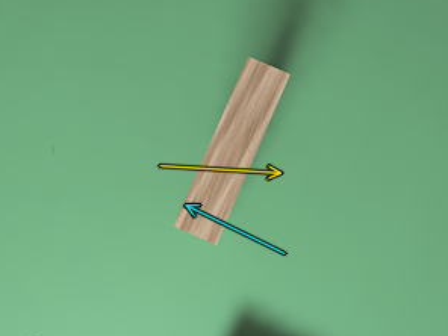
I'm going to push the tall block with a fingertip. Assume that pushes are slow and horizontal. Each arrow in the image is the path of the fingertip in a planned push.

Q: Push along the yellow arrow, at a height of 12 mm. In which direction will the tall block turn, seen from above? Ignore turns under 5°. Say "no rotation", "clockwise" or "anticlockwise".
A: anticlockwise
